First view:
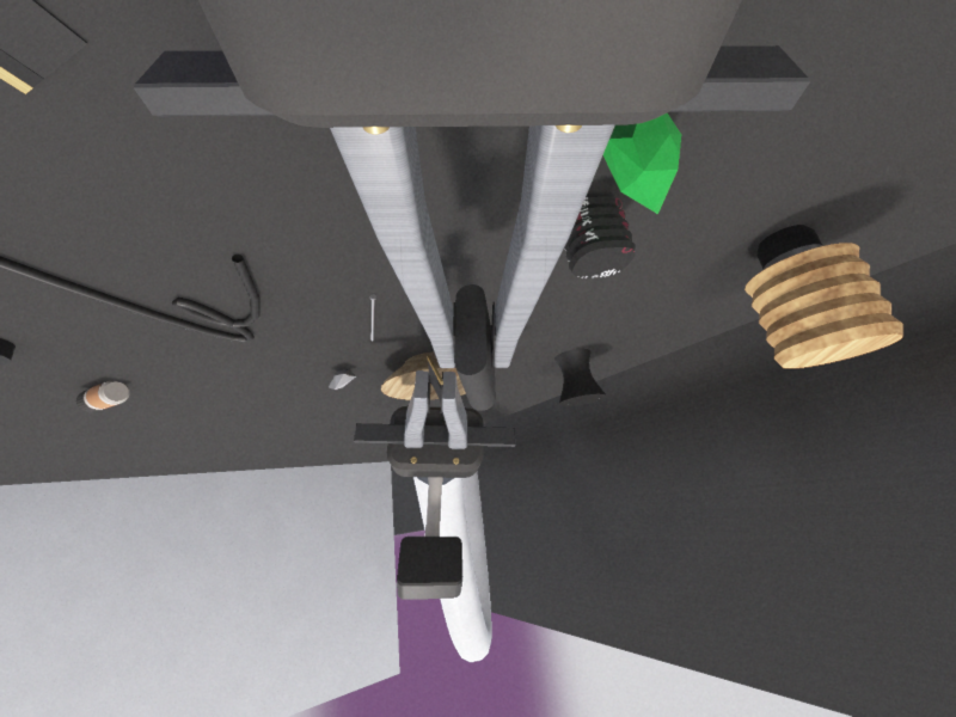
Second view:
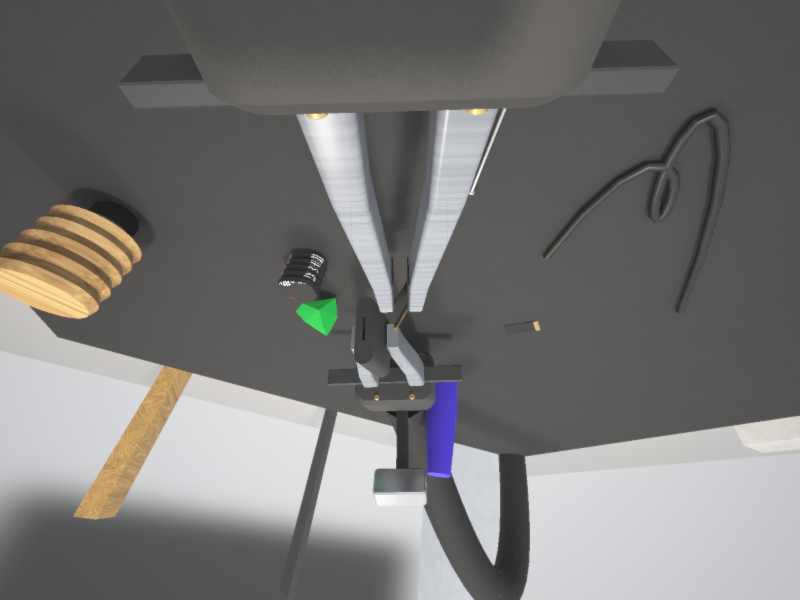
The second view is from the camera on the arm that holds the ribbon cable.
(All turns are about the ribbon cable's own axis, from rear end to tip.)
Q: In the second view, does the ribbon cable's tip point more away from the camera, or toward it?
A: Away
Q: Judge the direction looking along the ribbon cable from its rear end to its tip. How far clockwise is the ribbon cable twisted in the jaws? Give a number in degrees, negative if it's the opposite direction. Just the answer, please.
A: +28
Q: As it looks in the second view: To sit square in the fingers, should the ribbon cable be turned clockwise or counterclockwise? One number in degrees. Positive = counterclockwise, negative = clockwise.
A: +28
